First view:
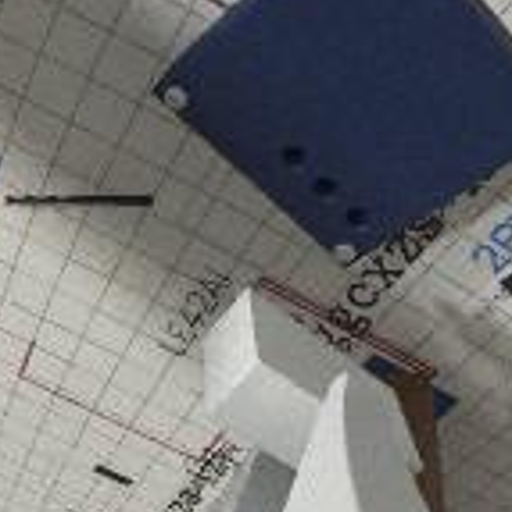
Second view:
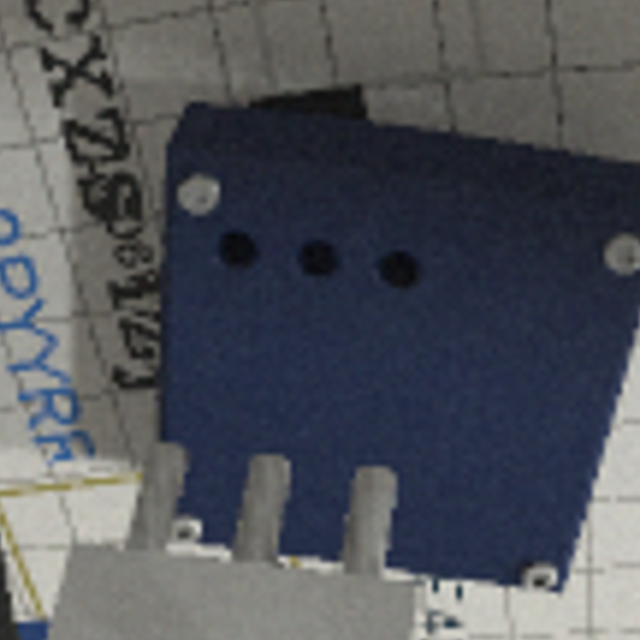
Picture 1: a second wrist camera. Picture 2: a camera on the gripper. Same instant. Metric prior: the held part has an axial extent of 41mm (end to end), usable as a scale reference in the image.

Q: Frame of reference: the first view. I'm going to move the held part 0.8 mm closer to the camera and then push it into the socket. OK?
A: No. Tilt the held part's back end 13° left and 16° farther from the camera, pivoting on its leading end. Roll it 4° clockwise, as seen from its back end. Then make that move, and push it straight in.
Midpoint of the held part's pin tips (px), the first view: [292, 323]
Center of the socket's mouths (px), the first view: [325, 189]
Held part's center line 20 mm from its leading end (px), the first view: [304, 374]
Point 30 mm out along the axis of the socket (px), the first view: [307, 257]
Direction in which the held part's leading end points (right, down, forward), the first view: [-0.19, -0.58, 0.79]
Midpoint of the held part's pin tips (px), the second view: [271, 465]
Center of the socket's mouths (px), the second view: [316, 261]
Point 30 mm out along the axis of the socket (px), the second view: [296, 368]
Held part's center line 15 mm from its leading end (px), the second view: [248, 579]
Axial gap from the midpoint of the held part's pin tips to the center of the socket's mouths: 51.7 mm
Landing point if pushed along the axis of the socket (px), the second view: [310, 258]
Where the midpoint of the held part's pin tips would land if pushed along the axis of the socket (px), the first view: [326, 192]
